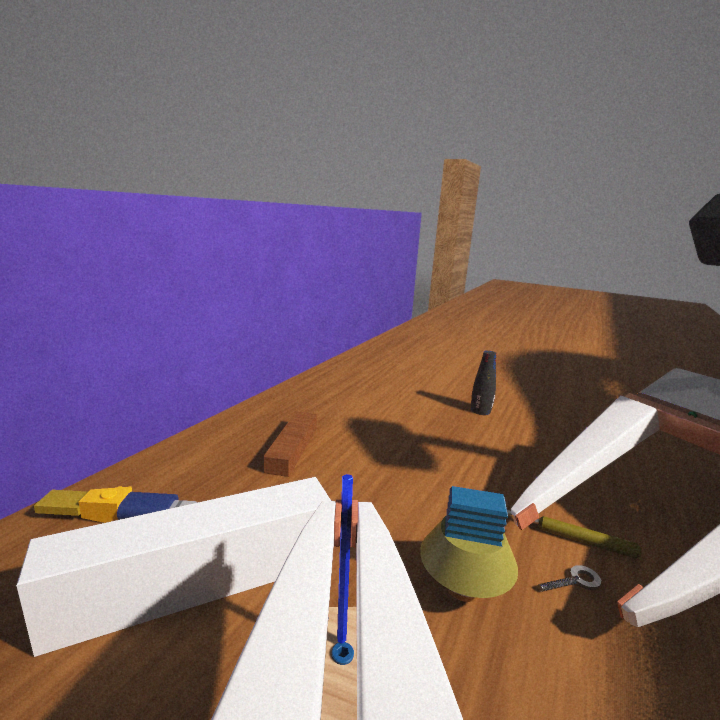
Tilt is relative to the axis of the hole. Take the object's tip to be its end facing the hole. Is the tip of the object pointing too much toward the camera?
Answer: Yes
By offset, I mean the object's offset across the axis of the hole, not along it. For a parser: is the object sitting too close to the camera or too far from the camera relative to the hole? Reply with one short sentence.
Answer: It is too far from the camera.
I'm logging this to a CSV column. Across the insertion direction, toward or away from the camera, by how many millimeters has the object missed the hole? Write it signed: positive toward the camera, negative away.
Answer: -5
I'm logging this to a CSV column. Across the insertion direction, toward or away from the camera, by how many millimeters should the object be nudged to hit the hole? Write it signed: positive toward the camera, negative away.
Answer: 5
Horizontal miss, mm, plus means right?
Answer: -1 mm
